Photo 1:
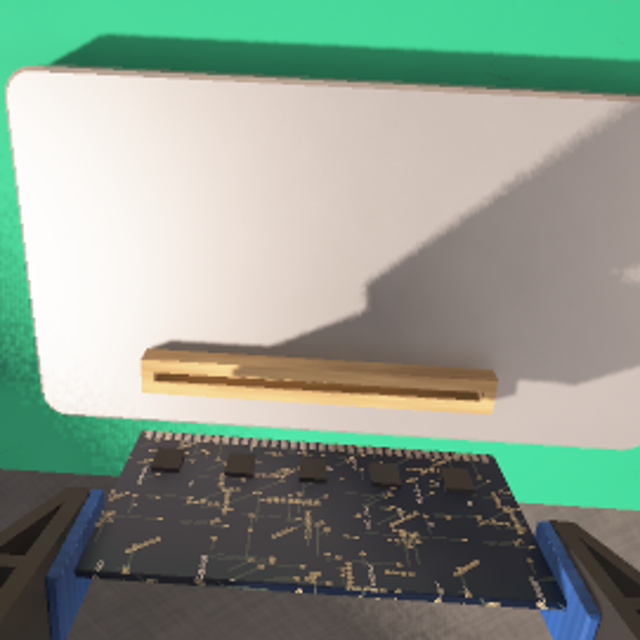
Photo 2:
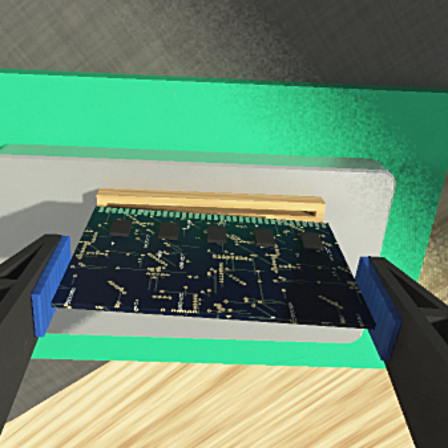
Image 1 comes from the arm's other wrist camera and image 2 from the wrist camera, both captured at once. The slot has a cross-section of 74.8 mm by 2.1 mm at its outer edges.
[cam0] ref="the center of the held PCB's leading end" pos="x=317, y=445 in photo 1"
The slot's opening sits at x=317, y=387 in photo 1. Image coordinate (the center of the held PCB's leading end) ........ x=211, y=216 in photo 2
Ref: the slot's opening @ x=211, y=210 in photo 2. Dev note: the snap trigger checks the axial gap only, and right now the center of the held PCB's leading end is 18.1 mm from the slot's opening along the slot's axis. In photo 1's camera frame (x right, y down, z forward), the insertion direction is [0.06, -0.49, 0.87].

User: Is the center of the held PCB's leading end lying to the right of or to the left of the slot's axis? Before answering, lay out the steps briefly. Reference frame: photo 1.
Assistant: Leading end at x=317, y=445, slot at x=317, y=387
Gap along the axis ≈ 18.1 mm
Pushed straight in, it lands at x=319, y=409
Its miss has a component of 3.3 px to the right
Scale that way ≈ 4.34 px/mm
Offset = 3.3 / 4.34 = 0.8 mm
Final answer: Right
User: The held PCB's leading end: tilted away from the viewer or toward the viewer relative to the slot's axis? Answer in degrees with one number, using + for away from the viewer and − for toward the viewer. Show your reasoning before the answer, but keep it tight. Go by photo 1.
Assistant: If it were straight, the held PCB would be seen about 28° from end-on
It's seen about 25° from end-on
Its back end leans 28 - 25 = 3° toward the viewer, so its leading end points away from the viewer
Final answer: 3
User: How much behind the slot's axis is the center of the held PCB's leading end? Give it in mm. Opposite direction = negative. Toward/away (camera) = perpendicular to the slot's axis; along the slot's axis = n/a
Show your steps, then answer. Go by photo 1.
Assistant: Photo 1: leading end at x=317, y=445, slot at x=317, y=387
Photo 2: leading end at x=211, y=216, slot at x=211, y=210
Let g be the gap along the axis, d the offset away from photo 1's camera, and s the offset to the right in photo 1
s ≈ 0.8 mm
In photo 1 it looks 12.3 mm out along the axis: 0.39 g + 0.92 d - 0.01 s = 12.3
In photo 2 it looks 2.0 mm out along the axis: 0.39 g - 0.91 d - 0.13 s = 2.0
Solving: g = 18.4 mm, d = 5.6 mm
Final answer: 5.6
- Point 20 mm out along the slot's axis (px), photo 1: x=315, y=425
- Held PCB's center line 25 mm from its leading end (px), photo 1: x=319, y=503
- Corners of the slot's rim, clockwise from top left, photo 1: x=159, y=373, x=477, y=392, x=475, y=401, x=159, y=381
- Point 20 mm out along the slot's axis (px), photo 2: x=213, y=234
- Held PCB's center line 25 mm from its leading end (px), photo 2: x=212, y=256
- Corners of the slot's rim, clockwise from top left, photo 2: x=109, y=203, x=312, y=211, x=311, y=216, x=109, y=209
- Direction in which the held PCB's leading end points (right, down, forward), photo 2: [0.02, -0.45, 0.89]
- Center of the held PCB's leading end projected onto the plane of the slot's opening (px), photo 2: x=209, y=195
